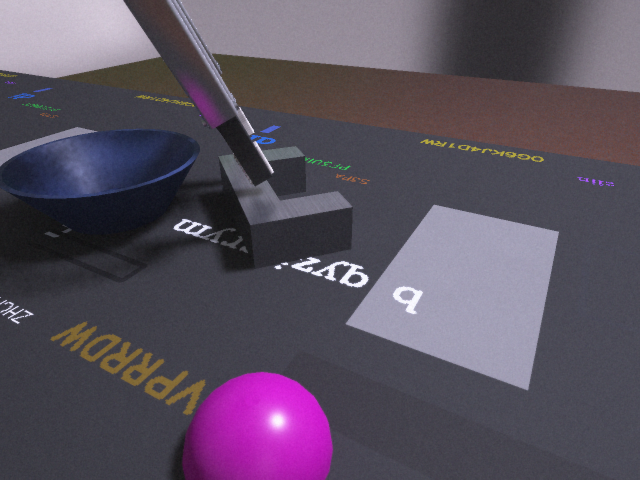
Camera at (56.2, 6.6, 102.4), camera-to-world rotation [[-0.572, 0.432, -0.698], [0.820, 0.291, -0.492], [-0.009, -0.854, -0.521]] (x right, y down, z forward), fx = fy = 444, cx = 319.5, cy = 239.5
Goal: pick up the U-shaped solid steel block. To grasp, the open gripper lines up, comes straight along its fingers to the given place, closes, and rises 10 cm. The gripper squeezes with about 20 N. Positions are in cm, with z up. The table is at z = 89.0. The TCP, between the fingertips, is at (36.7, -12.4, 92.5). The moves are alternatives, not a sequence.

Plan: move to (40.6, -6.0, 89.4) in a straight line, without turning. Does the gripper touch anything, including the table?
Yes

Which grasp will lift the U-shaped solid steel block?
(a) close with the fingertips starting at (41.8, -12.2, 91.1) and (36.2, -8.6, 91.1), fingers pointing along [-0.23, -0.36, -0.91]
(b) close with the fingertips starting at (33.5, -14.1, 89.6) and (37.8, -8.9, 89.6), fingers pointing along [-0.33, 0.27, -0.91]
(a)

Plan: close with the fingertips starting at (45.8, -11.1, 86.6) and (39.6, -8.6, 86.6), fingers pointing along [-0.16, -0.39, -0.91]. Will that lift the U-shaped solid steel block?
No.

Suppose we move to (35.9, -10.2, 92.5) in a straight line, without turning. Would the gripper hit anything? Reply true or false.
false

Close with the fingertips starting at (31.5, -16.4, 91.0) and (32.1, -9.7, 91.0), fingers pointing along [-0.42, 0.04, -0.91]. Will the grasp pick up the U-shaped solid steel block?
No

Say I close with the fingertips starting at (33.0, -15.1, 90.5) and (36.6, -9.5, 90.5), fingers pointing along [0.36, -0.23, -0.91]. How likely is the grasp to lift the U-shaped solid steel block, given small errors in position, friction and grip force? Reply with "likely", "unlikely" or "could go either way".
could go either way

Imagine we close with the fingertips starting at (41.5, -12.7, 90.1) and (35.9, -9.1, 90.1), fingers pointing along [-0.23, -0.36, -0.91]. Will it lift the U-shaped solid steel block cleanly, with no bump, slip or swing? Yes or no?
Yes

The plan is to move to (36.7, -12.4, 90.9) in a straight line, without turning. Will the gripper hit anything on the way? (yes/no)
yes

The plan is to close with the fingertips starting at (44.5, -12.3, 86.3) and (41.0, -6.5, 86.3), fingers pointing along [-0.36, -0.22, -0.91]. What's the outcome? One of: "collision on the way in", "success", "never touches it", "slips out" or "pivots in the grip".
collision on the way in
